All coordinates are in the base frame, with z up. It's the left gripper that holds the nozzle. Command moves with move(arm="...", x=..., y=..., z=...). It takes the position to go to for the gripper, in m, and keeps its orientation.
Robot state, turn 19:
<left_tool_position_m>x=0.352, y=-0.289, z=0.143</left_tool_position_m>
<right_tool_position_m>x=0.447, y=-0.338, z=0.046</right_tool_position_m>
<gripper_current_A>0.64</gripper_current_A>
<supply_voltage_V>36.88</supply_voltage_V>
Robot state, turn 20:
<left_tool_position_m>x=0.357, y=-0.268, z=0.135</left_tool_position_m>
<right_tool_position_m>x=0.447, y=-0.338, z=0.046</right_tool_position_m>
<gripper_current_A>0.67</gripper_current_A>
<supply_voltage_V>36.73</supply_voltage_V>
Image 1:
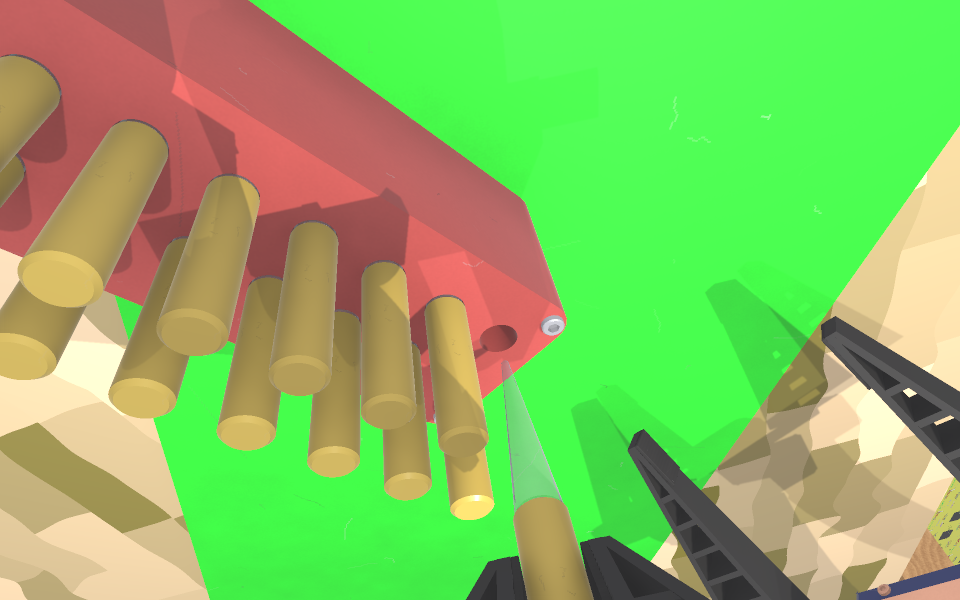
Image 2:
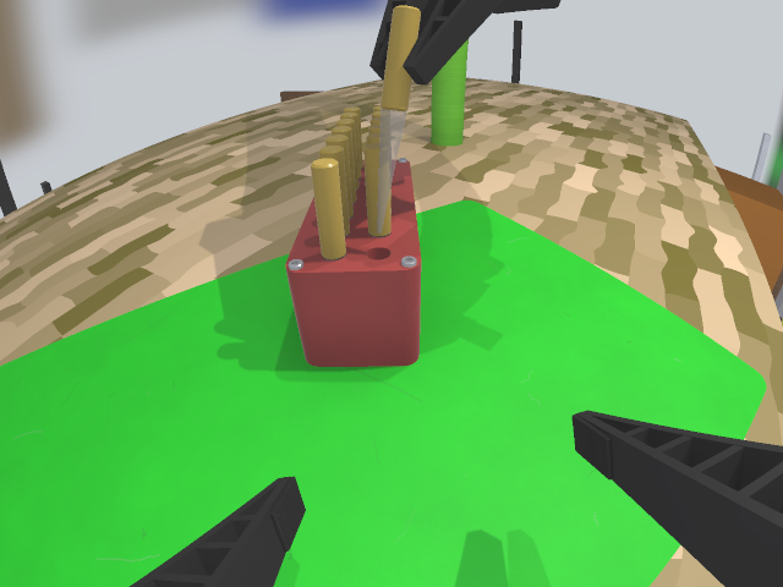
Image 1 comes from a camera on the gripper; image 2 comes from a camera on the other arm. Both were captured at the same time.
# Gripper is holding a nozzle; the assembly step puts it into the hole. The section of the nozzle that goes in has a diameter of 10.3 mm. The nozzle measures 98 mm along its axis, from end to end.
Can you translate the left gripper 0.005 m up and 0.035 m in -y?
move(arm="left", x=0.357, y=-0.303, z=0.140)
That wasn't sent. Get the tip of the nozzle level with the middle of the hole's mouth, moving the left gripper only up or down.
move(arm="left", x=0.357, y=-0.268, z=0.125)
